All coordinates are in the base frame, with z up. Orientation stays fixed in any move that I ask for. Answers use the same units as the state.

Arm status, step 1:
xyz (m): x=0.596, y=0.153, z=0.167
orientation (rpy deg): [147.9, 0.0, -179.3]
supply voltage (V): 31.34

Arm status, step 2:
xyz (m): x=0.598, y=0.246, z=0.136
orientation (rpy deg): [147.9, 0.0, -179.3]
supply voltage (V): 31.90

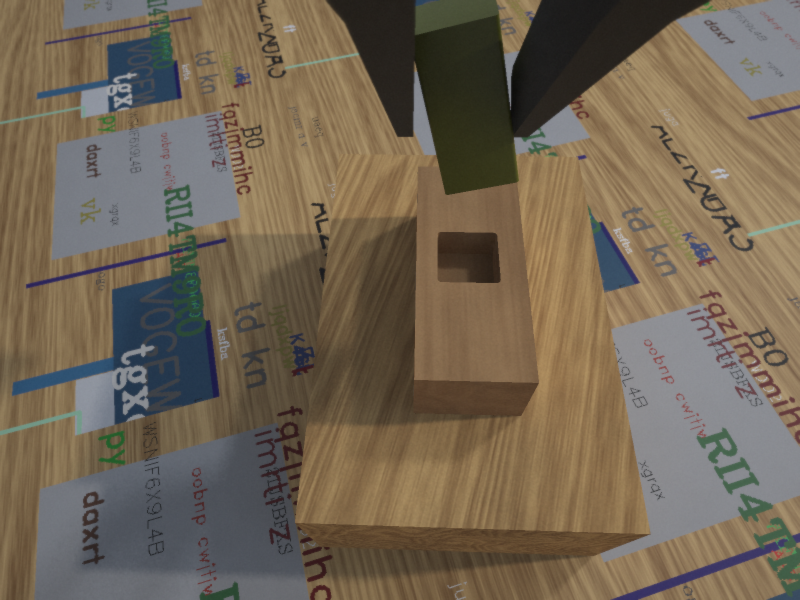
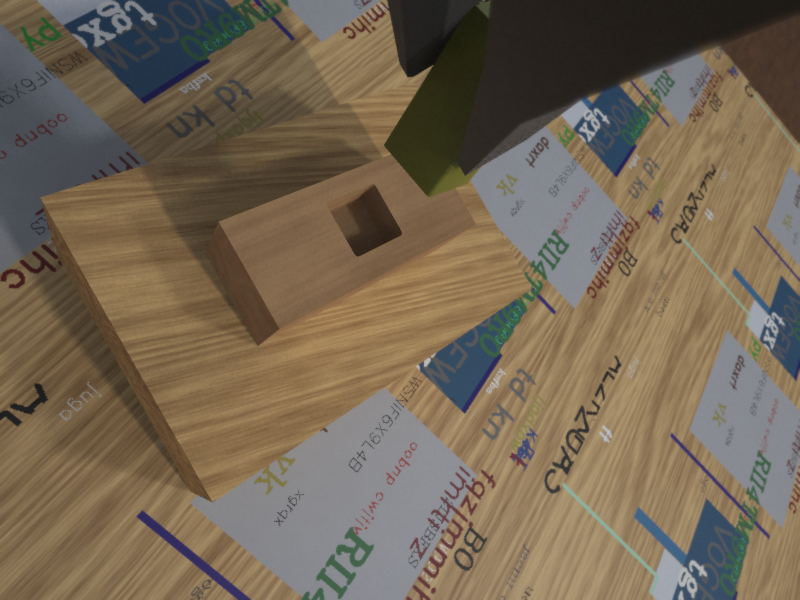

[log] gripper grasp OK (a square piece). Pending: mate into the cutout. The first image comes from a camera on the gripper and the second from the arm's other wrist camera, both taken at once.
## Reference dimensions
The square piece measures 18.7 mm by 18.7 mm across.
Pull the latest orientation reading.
[147.9, 0.0, -179.3]
